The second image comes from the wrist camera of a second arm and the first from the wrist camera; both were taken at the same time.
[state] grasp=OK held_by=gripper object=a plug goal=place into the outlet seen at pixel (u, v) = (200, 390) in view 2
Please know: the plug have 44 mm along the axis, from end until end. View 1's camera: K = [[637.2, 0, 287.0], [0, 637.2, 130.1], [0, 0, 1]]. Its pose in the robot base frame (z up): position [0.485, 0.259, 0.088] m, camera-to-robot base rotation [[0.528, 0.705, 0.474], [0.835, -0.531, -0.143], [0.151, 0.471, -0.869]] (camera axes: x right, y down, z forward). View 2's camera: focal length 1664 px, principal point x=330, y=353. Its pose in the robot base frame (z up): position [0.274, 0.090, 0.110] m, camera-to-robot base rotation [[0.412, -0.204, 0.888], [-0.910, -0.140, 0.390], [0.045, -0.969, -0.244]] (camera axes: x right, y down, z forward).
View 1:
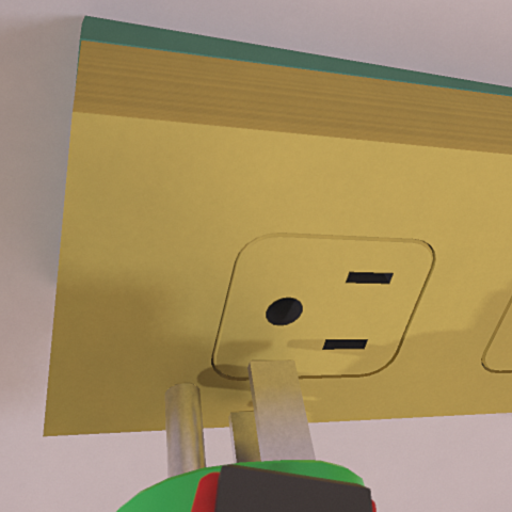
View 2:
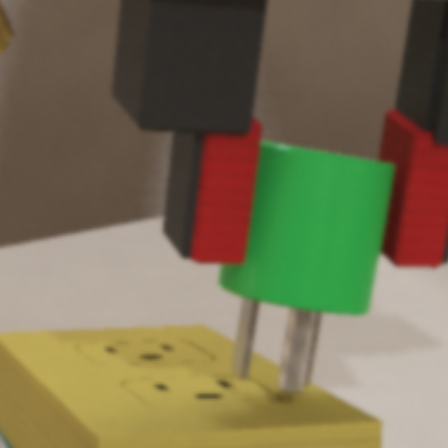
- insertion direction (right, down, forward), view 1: [-0.23, -0.48, 0.85]

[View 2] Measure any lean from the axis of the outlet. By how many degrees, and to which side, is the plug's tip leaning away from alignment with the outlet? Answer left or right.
8.8 degrees, left
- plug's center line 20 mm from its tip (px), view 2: x=296, y=281
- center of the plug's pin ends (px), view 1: x=224, y=388

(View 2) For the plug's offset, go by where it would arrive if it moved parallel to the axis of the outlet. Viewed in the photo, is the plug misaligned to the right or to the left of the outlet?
Right

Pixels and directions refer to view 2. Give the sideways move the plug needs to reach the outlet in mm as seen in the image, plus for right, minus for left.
-14.9 mm
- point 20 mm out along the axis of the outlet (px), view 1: x=372, y=438
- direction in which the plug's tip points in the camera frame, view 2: [-0.17, 0.98, 0.12]
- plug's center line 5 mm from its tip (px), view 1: x=228, y=423
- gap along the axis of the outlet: 2.7 mm
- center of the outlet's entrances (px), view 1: x=323, y=311
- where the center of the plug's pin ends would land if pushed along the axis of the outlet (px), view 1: x=221, y=373

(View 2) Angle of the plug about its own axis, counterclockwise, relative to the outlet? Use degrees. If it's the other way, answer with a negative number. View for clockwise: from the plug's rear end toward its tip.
0.3

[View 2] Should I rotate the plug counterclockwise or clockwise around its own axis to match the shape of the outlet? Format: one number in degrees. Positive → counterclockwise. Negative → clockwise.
-0.3

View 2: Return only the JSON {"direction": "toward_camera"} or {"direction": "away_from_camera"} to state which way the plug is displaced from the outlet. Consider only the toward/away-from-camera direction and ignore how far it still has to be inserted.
{"direction": "toward_camera"}

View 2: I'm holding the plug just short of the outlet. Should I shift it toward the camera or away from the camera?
I should shift it away from the camera.
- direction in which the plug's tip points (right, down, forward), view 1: [-0.18, -0.61, 0.77]
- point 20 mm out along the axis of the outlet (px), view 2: x=200, y=287

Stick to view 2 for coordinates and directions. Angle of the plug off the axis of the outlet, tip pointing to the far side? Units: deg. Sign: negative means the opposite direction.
-2.2

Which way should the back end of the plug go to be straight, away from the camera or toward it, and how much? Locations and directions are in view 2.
Toward the camera, 2.2 degrees.
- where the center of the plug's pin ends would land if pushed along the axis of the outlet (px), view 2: x=278, y=399
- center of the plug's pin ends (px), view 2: x=278, y=385

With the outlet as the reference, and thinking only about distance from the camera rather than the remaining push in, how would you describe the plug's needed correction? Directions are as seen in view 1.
Closer to the camera

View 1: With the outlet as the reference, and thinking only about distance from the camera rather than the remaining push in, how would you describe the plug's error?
Further from the camera than the target
